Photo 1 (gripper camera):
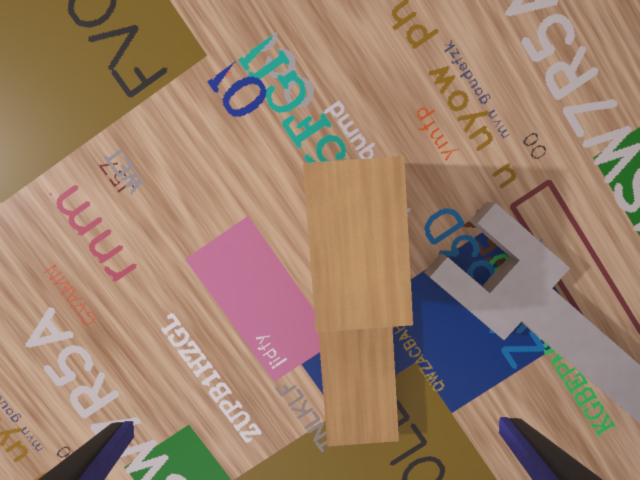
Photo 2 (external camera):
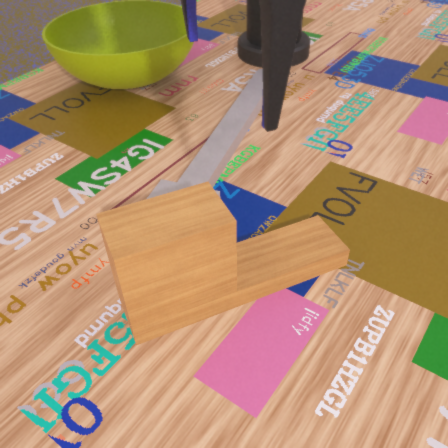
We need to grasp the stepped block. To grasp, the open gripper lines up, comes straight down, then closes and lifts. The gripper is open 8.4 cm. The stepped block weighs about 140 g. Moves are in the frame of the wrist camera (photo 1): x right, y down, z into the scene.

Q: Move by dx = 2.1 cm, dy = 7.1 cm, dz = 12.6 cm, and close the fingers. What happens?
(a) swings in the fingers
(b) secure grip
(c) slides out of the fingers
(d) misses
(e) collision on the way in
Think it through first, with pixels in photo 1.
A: Open fingertips: (275, 471) and (446, 469)
Their height above the table: 3.9 cm
Way in: clear.
Between the pads: nothing. They close 2.4 cm short of it.
Answer: d
